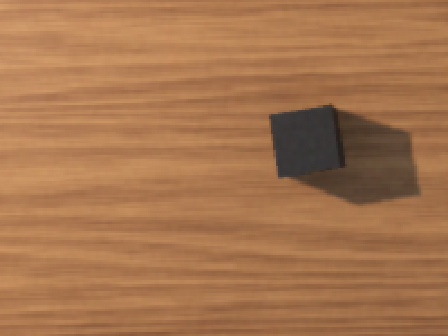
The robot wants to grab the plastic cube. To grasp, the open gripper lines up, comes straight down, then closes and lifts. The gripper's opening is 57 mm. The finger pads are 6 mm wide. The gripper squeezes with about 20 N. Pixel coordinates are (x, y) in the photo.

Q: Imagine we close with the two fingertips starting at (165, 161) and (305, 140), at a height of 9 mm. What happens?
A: A finger hits the plastic cube on the way in.
